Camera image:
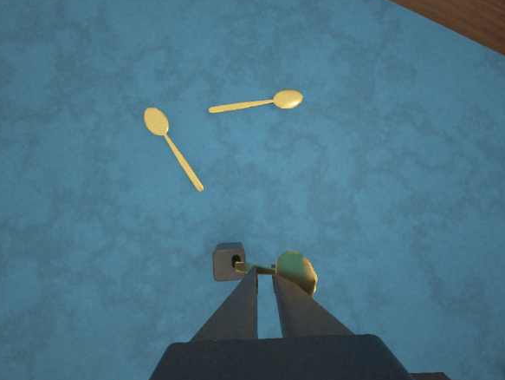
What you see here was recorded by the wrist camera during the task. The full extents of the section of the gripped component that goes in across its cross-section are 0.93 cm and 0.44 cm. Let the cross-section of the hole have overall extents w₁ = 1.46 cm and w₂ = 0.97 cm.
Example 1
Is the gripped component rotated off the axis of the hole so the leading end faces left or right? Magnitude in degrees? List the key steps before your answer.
Leading end at (236, 266)
50 mm back along its center line: (254, 268)
If it were straight, that would be at (237, 283)
The difference has a component of 18.0 px right
At about 1.2 px/mm, that's 18.0 / 1.2 = 15.0 mm
Its back end leans asin(15.0 / 50) = 17° that way, so its leading end points left
Final answer: 17 degrees left
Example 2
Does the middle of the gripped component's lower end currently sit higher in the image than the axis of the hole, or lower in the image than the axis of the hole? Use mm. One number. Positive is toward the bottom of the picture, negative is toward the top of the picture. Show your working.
Leading end at (236, 266), hole at (236, 261)
Gap along the axis ≈ 0.9 mm
Pushed straight in, it lands at (236, 266)
Its miss has a component of 4.2 px toward the bottom of the picture
Scale that way ≈ 0.98 px/mm
Offset = 4.2 / 0.98 = 4.3 mm
Final answer: 4.3
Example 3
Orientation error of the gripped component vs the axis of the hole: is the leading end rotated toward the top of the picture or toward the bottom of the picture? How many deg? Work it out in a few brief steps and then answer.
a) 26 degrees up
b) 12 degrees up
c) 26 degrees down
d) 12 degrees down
Leading end at (236, 266)
50 mm back along its center line: (254, 268)
If it were straight, that would be at (237, 283)
The difference has a component of 12.7 px toward the top of the picture
At about 1.25 px/mm, that's 12.7 / 1.25 = 10.2 mm
Its back end leans asin(10.2 / 50) = 12° that way, so its leading end points toward the bottom of the picture
Final answer: d
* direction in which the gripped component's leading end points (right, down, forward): [-0.35, 0.29, 0.89]
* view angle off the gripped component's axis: 19 degrees
